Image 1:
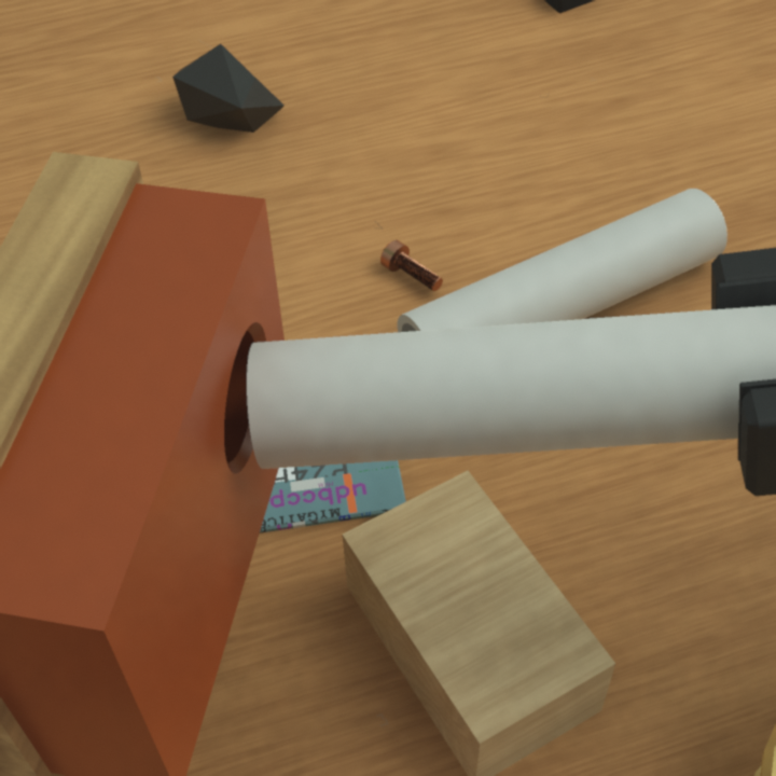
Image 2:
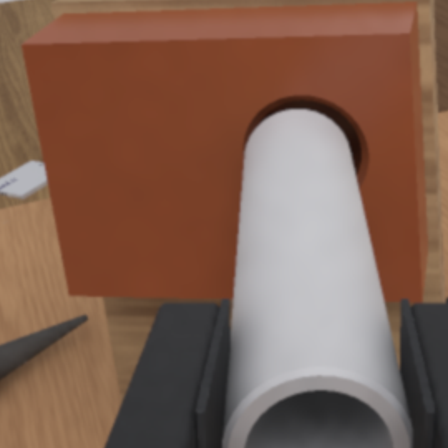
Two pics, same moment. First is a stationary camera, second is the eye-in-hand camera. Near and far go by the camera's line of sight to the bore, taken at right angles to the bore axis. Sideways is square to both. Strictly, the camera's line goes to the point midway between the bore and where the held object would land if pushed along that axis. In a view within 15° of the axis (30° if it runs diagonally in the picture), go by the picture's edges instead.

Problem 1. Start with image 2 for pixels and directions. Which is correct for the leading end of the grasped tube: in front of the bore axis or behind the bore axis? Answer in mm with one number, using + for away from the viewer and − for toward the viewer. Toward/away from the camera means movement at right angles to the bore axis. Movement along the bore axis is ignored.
+0.6
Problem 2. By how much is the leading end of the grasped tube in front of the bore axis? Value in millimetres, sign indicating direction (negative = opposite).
-0.6
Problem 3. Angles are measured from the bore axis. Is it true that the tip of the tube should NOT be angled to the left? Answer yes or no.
yes
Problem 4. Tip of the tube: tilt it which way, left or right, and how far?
9° to the right
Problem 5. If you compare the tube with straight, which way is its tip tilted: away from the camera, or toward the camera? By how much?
Away from the camera, 9 degrees
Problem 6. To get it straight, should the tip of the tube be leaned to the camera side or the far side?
Lean it 9° to the camera side.
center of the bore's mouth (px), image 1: (247, 398)
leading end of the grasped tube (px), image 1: (259, 405)
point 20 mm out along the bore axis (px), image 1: (352, 413)
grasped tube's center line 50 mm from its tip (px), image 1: (531, 387)
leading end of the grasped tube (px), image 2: (297, 160)
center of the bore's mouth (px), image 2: (305, 154)
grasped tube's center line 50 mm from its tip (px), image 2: (304, 258)
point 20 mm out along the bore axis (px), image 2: (289, 195)
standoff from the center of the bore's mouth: 2.7 mm
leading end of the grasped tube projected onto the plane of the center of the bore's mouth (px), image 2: (299, 155)
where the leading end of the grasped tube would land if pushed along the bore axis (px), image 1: (245, 403)
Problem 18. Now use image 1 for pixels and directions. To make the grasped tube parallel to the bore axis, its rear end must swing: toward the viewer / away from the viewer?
toward
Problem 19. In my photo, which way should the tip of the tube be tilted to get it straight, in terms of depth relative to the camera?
Away from the camera
